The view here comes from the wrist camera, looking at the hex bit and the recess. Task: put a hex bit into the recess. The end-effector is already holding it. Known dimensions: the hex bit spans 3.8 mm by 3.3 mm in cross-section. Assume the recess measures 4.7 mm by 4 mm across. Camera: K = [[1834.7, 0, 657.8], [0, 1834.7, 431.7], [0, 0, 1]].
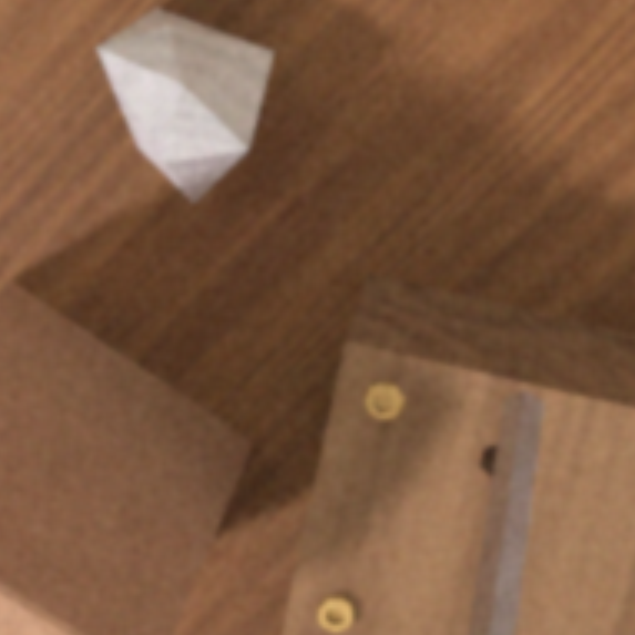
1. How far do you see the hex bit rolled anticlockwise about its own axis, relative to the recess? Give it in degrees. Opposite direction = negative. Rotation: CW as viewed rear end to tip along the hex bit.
13

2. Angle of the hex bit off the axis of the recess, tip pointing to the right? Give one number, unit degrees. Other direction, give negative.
3

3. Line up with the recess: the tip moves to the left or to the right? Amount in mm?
2.0 mm left

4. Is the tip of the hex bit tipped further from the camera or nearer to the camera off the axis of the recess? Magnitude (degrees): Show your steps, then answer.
Tip at [524, 406]
20 mm back along its center line: [502, 559]
If it were straight, that would be at [519, 498]
The difference has a component of 67.2 px further from the camera
At about 11.7 px/mm, that's 67.2 / 11.7 = 5.7 mm
Its rear end leans asin(5.7 / 20) = 17° that way, so its tip points nearer to the camera
So: 17° nearer

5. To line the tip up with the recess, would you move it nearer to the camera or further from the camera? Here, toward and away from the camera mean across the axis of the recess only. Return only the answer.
further

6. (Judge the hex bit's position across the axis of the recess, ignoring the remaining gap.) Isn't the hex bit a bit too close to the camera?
Yes

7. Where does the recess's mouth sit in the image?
[499, 461]

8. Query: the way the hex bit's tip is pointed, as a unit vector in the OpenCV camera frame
[0.03, -0.61, 0.79]

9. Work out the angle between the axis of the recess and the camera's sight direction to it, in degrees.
23

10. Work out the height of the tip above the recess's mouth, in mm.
40.7

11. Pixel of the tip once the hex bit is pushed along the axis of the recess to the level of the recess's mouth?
[531, 272]
